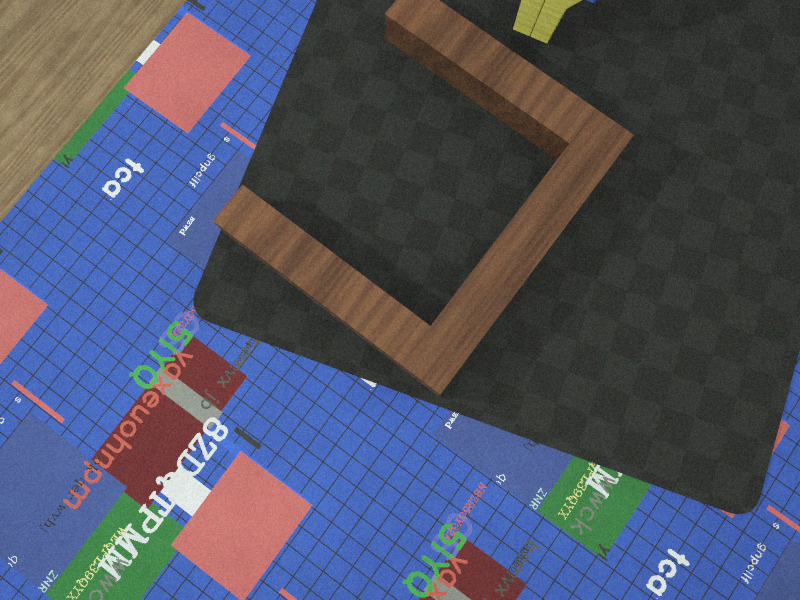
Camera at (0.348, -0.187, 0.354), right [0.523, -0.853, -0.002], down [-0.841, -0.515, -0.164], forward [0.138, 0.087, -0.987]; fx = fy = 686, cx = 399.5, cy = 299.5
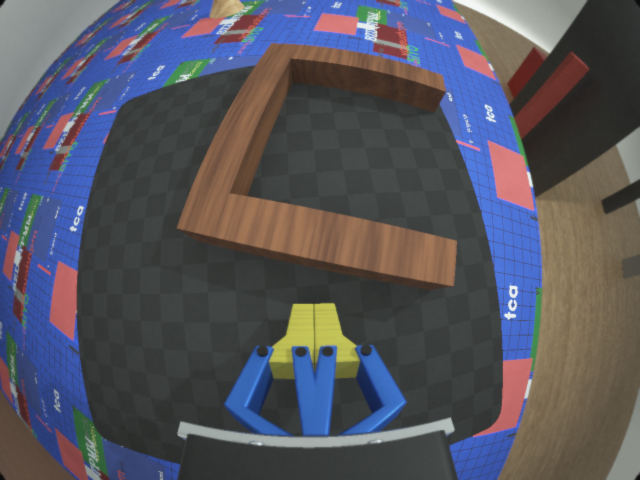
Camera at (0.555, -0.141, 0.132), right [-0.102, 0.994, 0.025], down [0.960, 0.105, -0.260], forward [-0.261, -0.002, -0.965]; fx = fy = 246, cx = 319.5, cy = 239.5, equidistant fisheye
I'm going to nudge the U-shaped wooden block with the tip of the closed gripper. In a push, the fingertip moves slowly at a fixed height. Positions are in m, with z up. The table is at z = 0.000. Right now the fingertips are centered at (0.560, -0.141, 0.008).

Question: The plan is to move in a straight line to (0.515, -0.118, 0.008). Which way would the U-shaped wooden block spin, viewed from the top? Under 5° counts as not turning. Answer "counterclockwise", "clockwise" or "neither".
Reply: counterclockwise

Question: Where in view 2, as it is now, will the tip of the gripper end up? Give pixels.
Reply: (363, 233)

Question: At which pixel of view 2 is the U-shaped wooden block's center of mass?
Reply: (312, 128)
